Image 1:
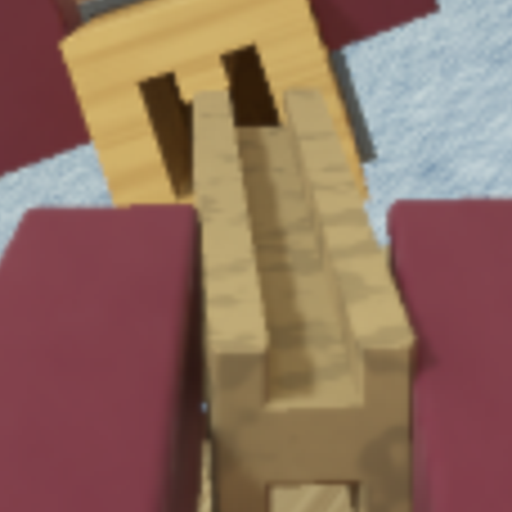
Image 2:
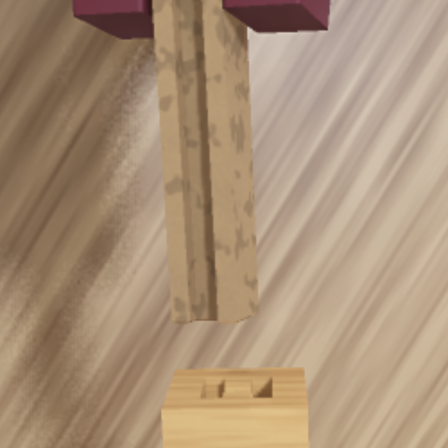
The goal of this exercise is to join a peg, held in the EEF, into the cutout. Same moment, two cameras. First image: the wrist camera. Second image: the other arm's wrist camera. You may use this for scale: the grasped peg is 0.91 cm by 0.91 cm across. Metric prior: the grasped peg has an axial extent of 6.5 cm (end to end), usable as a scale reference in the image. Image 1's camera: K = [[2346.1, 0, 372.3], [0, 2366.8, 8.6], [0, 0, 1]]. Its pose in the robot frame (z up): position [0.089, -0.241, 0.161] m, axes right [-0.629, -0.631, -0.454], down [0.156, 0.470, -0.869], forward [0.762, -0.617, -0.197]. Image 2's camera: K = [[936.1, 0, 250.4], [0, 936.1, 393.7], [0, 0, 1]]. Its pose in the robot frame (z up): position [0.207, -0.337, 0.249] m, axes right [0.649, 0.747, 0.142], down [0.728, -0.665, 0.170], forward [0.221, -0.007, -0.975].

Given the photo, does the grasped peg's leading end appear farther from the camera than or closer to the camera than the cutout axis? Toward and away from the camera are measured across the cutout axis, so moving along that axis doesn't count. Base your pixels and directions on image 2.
farther

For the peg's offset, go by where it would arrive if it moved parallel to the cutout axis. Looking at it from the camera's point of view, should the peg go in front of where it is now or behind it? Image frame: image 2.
front

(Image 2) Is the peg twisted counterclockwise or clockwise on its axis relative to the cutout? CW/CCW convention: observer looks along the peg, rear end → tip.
clockwise

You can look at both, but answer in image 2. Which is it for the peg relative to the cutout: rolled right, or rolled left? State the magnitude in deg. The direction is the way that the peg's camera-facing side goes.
left, 17.1 degrees

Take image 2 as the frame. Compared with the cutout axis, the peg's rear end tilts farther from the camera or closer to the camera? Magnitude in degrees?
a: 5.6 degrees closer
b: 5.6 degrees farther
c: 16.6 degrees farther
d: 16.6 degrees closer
b

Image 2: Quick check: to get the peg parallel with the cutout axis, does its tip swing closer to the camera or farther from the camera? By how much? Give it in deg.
farther, 5.6 degrees

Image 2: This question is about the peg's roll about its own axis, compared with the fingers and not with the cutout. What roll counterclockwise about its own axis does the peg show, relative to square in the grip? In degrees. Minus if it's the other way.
-0.1
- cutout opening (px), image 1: (216, 122)
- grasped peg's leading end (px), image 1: (257, 152)
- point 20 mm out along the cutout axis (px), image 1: (206, 153)
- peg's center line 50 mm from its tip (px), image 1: (295, 349)
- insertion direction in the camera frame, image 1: [-0.04, -0.06, 1.00]
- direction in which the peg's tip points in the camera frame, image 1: [-0.09, -0.14, 0.99]
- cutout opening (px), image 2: (237, 387)
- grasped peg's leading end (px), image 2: (216, 318)
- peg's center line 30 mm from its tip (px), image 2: (204, 86)
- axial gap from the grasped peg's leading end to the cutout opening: 9.1 mm
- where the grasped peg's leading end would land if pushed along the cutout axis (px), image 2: (218, 382)
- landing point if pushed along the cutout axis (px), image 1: (258, 138)
